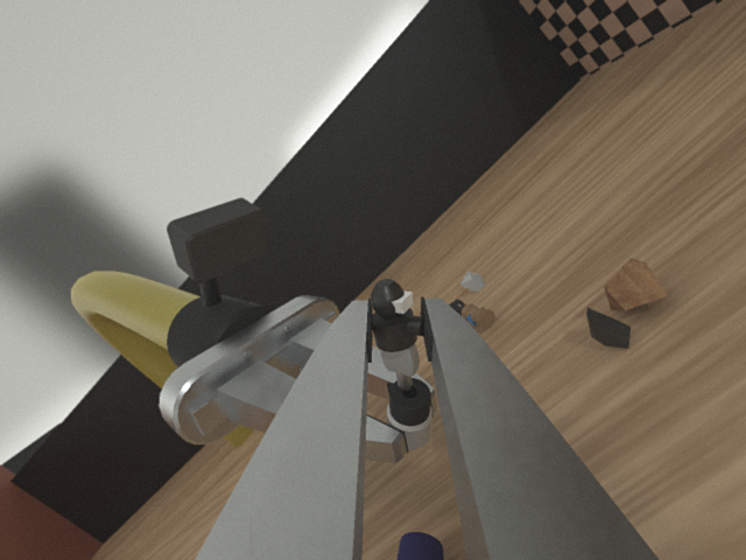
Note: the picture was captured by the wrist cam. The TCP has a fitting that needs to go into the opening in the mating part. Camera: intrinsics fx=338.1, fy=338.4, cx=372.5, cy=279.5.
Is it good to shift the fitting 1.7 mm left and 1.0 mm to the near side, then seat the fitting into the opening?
No. That move goes the wrong way. Swing the fitting's tail end 9° right and 6° to the near side, pivoting on its leading end. Shift the fitting 1.7 mm right and 1.0 mm to the near side. Then guide it straight in.
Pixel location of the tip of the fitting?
[406, 388]
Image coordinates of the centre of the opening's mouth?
[409, 392]
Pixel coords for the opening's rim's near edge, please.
[409, 398]
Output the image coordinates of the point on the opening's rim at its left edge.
[401, 391]
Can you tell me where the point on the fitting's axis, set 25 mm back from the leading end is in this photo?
[397, 344]
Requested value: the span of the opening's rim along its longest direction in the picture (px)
16 px
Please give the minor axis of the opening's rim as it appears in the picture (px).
12 px
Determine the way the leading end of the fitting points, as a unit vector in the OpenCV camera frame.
[0.20, 0.91, 0.36]
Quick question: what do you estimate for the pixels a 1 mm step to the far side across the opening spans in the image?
1.6
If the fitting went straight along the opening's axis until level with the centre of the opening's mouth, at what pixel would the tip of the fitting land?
[406, 390]
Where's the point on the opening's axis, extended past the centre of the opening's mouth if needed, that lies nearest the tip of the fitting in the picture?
[409, 390]
